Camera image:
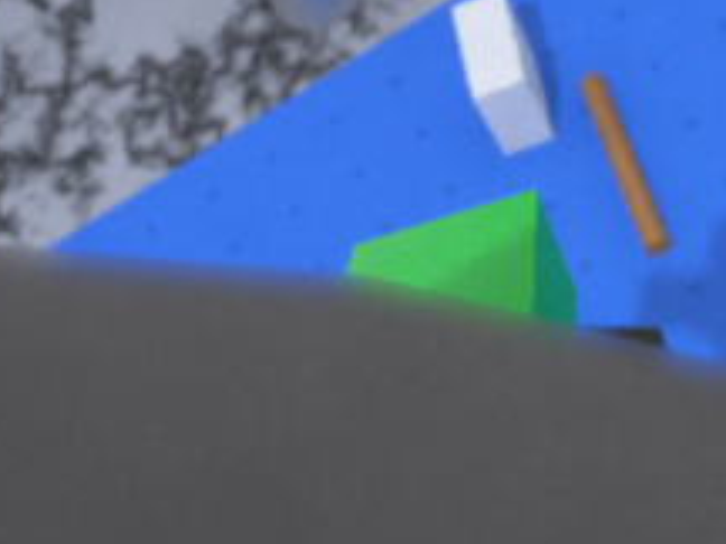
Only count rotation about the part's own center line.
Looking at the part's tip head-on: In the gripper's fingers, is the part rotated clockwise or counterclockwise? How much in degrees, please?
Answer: clockwise, 18°
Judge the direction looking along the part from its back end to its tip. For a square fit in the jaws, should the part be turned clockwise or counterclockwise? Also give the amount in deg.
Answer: clockwise, 18°
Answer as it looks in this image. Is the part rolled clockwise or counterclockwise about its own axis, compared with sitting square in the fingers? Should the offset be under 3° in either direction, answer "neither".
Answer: counterclockwise
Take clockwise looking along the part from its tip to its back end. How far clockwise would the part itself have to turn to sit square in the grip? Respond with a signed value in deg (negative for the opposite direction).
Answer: -18
